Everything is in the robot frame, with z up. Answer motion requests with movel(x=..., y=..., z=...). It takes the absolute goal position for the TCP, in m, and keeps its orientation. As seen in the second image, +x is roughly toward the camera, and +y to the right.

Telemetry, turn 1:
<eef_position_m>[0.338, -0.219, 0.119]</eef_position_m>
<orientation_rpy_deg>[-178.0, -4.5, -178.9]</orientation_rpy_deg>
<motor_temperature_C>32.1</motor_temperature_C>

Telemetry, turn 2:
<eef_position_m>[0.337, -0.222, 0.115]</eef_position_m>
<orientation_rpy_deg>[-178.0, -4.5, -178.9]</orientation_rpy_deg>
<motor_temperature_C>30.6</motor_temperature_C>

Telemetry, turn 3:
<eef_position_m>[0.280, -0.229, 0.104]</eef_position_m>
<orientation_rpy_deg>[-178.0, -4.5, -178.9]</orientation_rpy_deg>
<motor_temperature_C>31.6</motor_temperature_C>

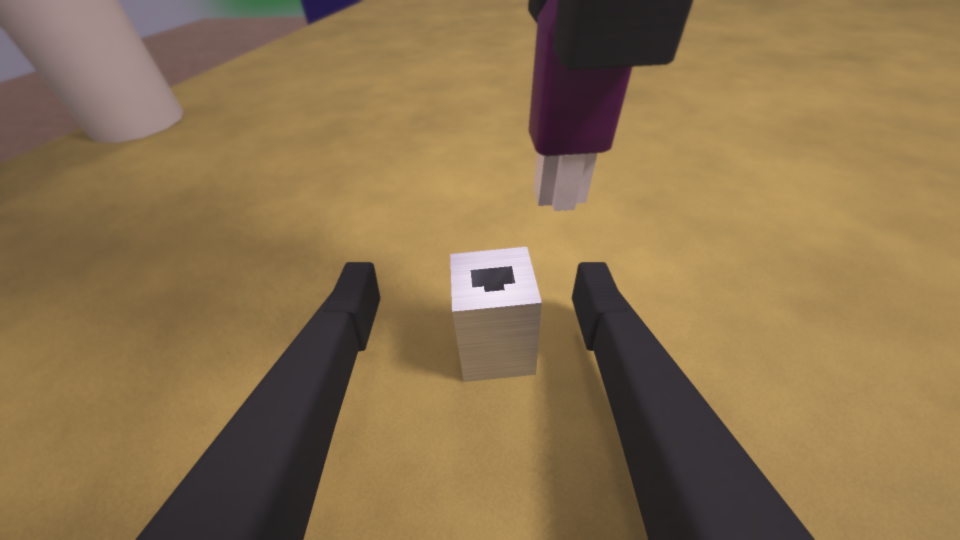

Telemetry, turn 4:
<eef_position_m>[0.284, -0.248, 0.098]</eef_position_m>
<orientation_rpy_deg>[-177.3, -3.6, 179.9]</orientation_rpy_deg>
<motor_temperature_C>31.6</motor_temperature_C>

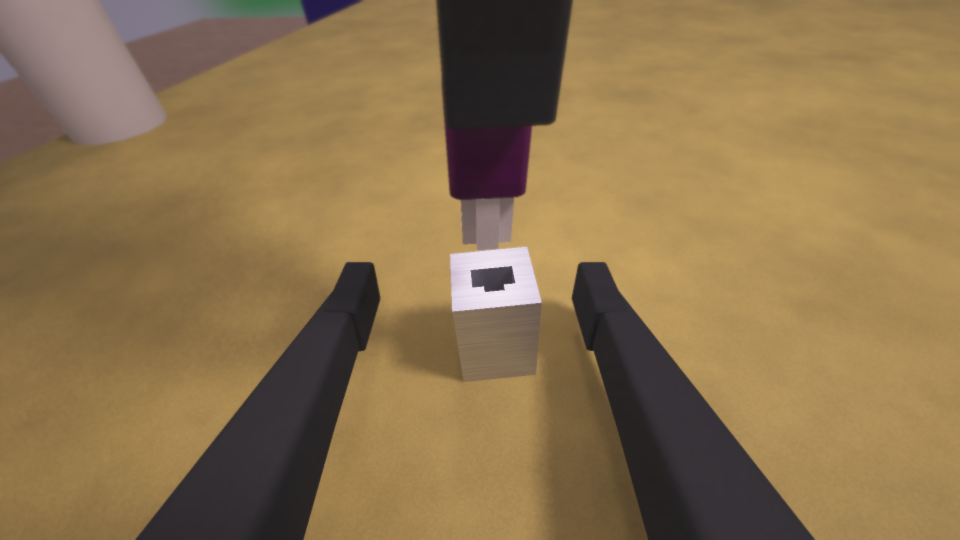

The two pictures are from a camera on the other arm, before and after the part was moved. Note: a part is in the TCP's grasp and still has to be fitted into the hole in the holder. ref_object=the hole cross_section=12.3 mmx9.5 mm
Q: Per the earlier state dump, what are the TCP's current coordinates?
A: [0.284, -0.248, 0.098]
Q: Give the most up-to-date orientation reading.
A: [-177.3, -3.6, 179.9]
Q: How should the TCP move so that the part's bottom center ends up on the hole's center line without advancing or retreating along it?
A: movel(x=0.280, y=-0.247, z=0.098)
